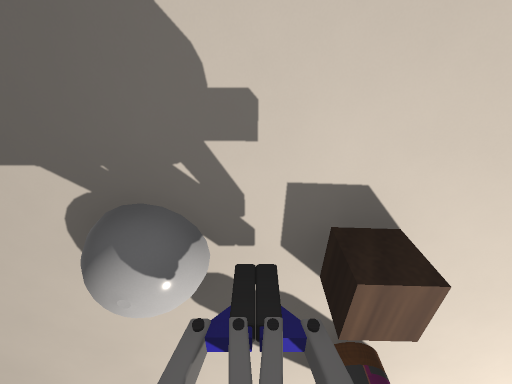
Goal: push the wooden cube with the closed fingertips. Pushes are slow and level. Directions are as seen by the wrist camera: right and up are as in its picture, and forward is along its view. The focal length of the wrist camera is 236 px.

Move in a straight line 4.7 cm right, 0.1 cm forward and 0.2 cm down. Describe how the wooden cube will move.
It slides along with almost no turn.

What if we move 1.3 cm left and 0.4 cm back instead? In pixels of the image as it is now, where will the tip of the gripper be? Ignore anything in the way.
[229, 275]

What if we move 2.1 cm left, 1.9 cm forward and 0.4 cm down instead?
[220, 267]

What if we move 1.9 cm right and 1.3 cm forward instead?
[289, 264]
